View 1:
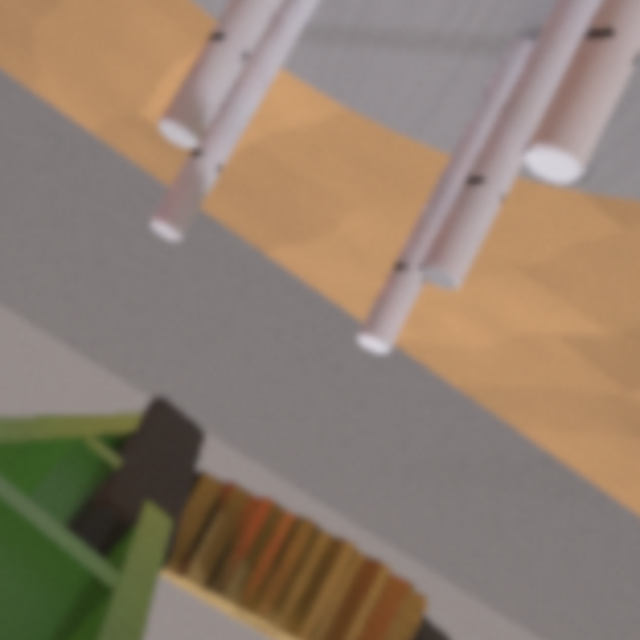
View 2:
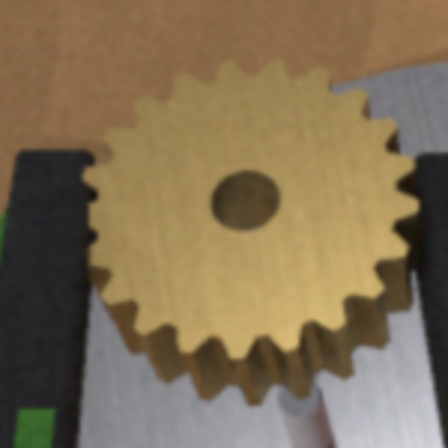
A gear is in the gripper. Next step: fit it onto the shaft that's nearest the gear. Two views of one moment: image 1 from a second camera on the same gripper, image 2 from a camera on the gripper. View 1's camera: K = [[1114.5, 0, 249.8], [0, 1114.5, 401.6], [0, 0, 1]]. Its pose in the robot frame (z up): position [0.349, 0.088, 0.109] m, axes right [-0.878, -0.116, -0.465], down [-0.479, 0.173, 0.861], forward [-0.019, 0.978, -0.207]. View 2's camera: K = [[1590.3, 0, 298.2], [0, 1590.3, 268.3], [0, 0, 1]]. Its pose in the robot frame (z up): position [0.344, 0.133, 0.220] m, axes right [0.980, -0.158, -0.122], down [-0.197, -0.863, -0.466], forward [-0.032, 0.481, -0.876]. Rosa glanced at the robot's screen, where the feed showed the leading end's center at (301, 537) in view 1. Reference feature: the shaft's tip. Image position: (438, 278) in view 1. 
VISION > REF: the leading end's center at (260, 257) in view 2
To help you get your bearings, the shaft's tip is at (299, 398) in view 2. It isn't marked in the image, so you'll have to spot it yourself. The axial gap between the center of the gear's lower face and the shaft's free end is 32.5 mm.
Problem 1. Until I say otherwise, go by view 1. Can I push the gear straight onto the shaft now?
Yes. It's lined up and straight, so slide it straight on.
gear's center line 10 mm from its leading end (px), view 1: (256, 622)
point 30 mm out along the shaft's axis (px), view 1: (315, 518)
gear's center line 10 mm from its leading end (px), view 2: (245, 201)
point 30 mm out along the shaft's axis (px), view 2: (260, 269)
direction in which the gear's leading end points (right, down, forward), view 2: [0.11, 0.47, 0.88]
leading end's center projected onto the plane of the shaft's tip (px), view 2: (303, 398)
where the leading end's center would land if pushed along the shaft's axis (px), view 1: (435, 276)
